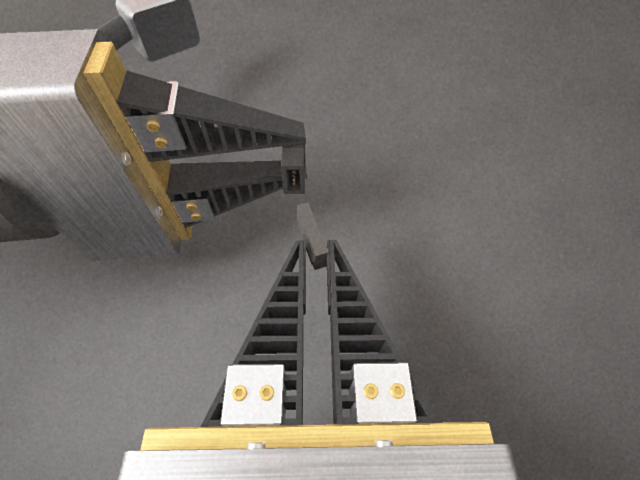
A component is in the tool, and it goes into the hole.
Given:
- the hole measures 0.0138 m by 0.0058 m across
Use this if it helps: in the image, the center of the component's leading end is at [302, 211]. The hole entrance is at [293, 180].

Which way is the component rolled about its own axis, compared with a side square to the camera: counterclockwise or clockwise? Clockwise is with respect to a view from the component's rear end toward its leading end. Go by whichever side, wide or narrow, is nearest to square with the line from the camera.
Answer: Clockwise
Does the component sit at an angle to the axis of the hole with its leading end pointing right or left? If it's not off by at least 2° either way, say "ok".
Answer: Left
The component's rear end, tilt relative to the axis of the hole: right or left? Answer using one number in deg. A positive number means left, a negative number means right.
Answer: -19
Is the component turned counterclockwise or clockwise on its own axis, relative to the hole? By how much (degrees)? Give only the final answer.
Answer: Clockwise, 1°
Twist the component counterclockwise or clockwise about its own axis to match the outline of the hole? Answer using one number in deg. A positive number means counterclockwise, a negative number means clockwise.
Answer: 1
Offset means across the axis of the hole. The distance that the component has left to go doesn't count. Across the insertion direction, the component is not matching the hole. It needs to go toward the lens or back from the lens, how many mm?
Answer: Toward the lens, 5.4 mm.
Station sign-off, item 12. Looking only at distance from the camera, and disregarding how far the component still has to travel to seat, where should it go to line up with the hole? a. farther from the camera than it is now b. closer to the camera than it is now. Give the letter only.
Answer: b
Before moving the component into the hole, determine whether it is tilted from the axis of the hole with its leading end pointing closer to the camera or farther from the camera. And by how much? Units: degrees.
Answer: Closer, 5°
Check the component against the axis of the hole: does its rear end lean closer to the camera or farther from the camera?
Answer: Farther
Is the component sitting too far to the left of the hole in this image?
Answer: No
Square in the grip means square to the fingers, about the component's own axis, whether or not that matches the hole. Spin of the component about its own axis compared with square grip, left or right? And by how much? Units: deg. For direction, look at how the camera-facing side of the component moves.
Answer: Right, 1°
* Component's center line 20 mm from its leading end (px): [317, 251]
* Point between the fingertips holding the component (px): [316, 246]
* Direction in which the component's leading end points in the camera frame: [-0.33, -0.84, 0.42]
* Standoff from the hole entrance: 12.9 mm
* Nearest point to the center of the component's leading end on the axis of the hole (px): [292, 203]
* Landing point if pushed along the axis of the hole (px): [302, 189]
